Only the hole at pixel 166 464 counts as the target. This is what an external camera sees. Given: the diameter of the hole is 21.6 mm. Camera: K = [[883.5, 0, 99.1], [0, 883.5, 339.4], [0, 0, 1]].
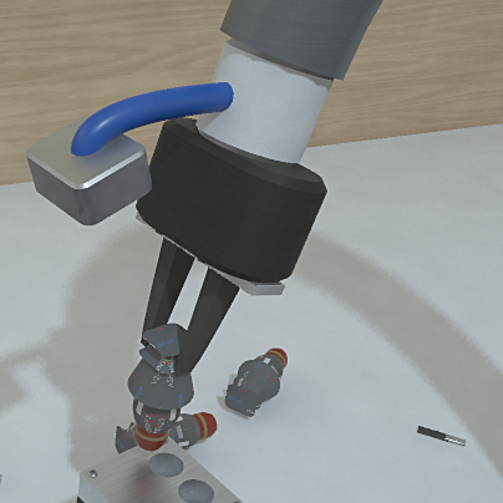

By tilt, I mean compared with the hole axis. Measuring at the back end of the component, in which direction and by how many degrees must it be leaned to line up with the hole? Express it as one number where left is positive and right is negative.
+3.6°

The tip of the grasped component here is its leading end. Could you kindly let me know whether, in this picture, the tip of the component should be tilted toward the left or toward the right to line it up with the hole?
The tip should be tilted toward the right.

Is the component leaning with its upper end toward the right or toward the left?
Its upper end is leaning toward the right.

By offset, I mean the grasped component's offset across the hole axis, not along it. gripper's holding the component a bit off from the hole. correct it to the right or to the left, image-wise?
to the right

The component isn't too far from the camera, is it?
Yes, it is.

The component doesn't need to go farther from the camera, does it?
No, it doesn't.
